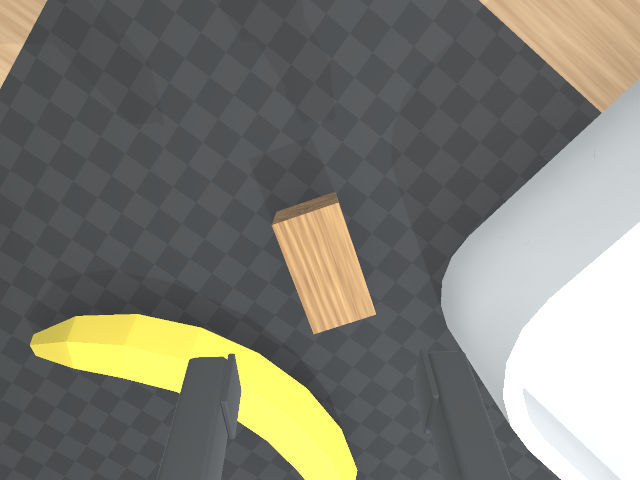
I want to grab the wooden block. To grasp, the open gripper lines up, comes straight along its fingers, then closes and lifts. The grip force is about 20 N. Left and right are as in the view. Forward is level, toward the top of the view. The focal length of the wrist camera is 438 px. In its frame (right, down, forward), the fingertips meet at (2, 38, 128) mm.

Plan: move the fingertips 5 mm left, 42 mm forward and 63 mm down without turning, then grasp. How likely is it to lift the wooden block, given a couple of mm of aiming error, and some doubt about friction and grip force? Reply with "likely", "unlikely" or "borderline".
borderline

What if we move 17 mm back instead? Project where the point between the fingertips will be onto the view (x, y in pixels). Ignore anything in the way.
(327, 418)

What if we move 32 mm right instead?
(435, 369)

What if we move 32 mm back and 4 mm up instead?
(327, 469)

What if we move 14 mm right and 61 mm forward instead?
(384, 158)
